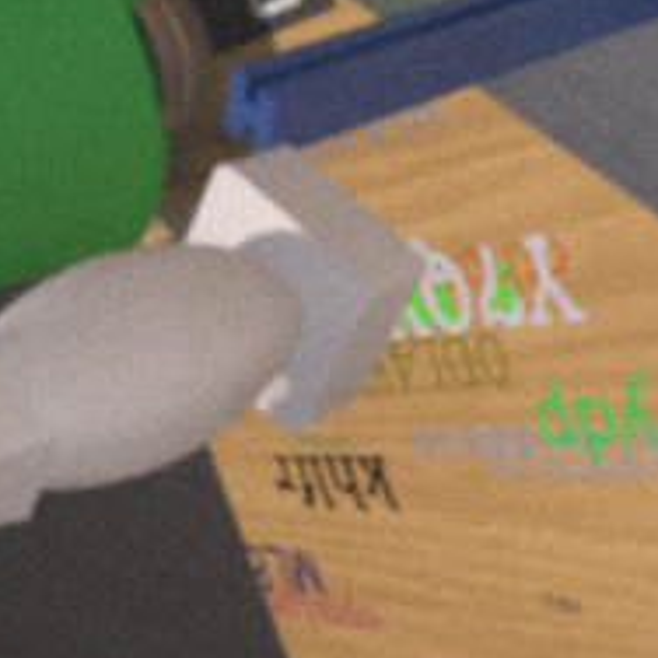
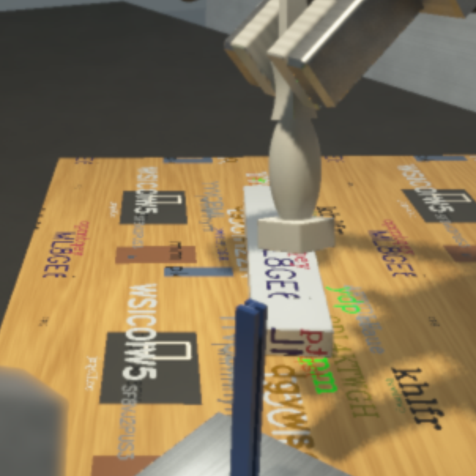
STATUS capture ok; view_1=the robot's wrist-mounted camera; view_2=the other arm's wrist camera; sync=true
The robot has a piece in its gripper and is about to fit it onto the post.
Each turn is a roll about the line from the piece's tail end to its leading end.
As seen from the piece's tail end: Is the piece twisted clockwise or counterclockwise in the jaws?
counterclockwise

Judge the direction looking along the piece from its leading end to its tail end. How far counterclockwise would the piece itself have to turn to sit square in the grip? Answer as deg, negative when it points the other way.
11.7

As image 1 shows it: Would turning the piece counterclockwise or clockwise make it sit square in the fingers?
clockwise

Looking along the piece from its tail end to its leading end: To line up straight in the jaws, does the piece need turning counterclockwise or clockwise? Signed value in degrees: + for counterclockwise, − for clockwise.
-11.7
